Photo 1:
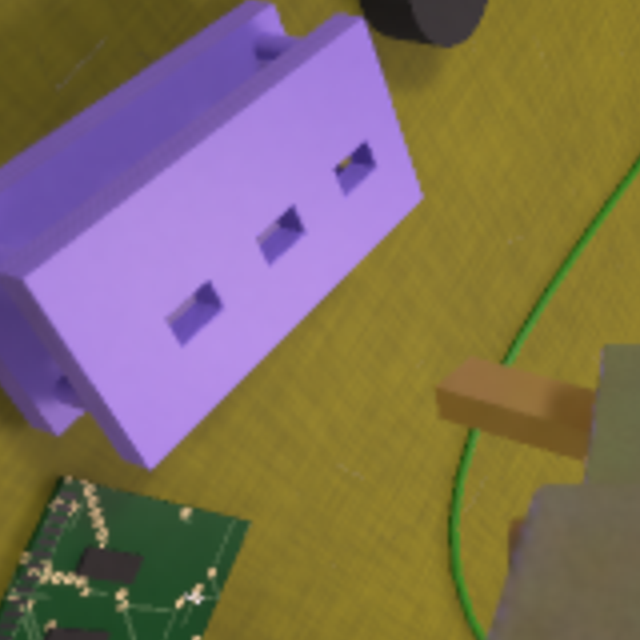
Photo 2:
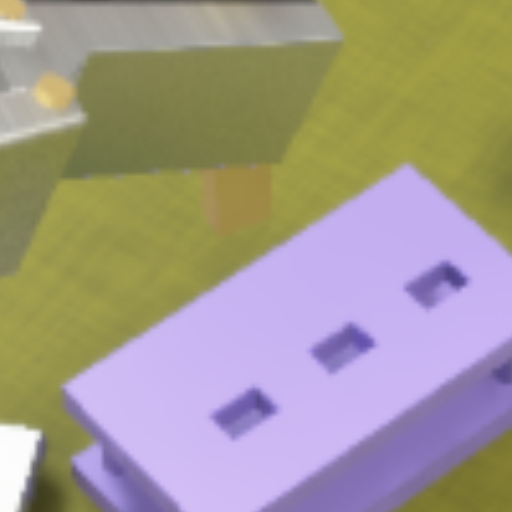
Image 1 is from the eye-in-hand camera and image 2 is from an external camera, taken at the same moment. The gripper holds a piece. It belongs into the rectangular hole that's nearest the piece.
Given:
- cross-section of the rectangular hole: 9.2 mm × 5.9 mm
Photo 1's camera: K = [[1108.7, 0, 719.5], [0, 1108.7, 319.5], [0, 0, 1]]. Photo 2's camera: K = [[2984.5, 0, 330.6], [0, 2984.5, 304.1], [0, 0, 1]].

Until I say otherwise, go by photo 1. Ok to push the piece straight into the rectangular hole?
Not yet. Turn the piece 14 degrees anticlockwise, as seen from its tail end. Then slide it straight in.
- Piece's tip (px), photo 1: (455, 386)
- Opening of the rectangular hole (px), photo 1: (196, 313)
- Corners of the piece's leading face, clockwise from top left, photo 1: (434, 386), (471, 356), (474, 387), (438, 418)
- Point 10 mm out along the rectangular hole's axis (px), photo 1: (245, 328)
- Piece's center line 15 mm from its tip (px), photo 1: (547, 413)
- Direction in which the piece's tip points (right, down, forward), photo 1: [-0.91, -0.22, 0.35]
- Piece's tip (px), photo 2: (237, 215)
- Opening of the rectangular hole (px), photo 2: (244, 412)
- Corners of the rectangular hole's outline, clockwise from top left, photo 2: (209, 416), (255, 385), (279, 408), (233, 439)
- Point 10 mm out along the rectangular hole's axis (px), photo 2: (242, 374)
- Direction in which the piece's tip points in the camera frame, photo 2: [0.00, 0.62, 0.79]
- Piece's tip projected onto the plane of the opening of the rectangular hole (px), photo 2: (245, 411)
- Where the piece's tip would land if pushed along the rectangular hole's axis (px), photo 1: (197, 312)
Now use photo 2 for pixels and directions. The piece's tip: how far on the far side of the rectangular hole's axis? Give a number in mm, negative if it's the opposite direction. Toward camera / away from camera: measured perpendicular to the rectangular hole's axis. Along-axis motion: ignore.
0
